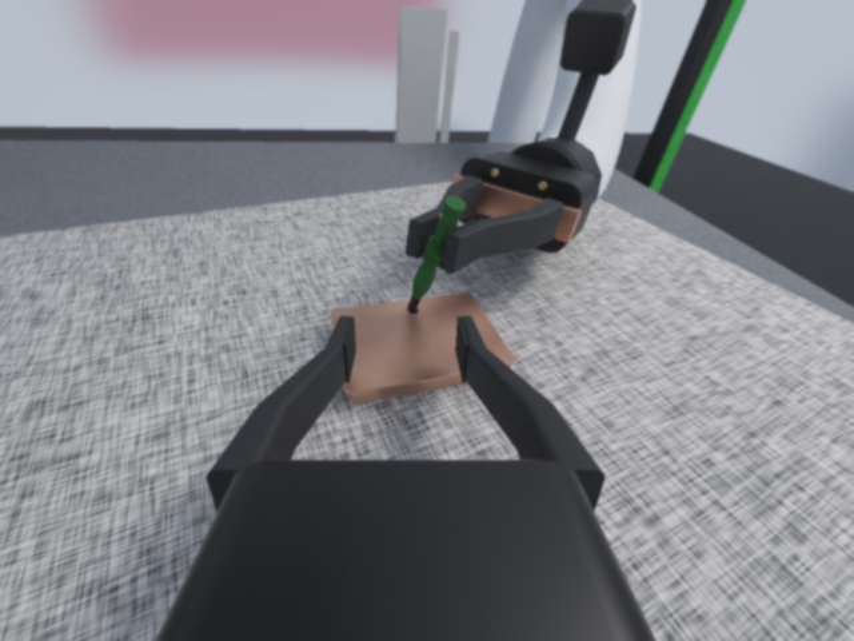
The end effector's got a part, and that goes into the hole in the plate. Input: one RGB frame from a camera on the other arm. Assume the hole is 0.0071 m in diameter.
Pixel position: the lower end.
(411, 309)
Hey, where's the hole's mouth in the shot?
(413, 310)
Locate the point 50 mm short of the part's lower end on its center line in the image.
(434, 254)
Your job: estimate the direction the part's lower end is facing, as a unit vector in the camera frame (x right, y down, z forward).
[-0.23, 0.58, 0.78]
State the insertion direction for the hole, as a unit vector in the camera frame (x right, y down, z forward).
[-0.05, 0.78, 0.62]
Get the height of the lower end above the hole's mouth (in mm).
1.2 mm
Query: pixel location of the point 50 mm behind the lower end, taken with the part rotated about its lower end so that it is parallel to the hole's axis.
(416, 237)
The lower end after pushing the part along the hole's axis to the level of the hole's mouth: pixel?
(411, 310)
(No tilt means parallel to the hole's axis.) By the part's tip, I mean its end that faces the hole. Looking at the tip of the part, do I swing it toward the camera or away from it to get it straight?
Toward
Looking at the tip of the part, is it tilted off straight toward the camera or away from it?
Away
